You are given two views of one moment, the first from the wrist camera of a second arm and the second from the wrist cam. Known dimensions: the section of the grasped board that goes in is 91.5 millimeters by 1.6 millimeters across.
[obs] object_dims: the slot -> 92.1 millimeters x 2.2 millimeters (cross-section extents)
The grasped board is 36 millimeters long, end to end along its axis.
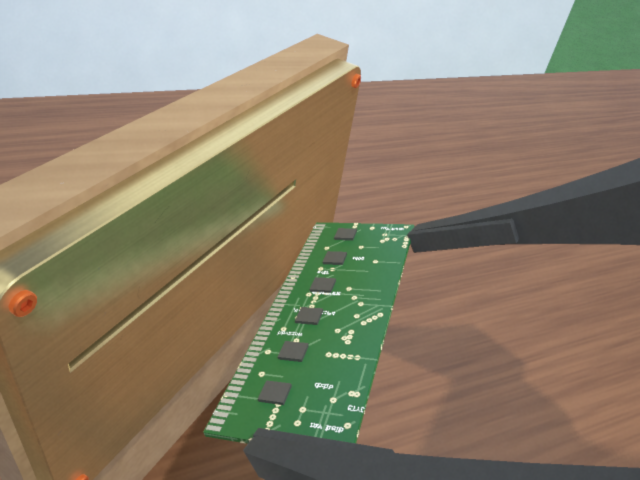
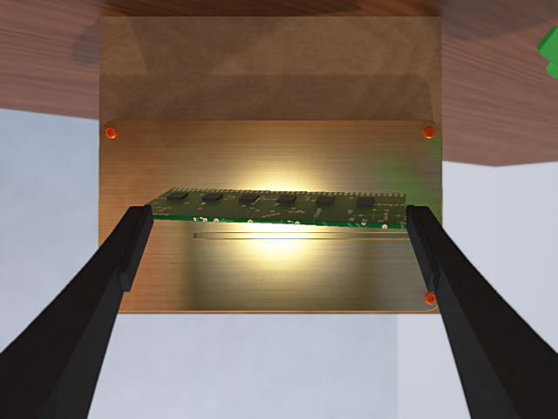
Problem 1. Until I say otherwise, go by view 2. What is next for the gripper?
Swing the grasped board's rear end 13 degrees to the right and 18 degrees toward the top of the picture, pivoting on its leading end. Shift the grasped board 9.0 mm to the right and 17.0 mm toward the bottom of the picture. Then slide it straight in.
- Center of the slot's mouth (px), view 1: (207, 255)
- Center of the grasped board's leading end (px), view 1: (272, 306)
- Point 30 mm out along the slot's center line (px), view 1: (298, 304)
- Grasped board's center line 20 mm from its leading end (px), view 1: (336, 311)
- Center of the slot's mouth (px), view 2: (304, 235)
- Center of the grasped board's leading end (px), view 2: (283, 192)
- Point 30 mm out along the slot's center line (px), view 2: (308, 238)
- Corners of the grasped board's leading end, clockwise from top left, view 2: (177, 188), (399, 193), (399, 197), (178, 192)
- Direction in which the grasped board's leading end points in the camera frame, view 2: [0.23, -0.29, 0.93]
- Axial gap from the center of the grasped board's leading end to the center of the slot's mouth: 17.4 mm
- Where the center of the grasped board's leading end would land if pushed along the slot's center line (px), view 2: (282, 195)
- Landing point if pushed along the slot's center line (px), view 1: (225, 280)

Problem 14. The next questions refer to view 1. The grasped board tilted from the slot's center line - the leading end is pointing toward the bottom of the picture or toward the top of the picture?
Down

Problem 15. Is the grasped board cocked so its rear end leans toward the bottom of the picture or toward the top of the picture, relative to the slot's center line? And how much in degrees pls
22 degrees up
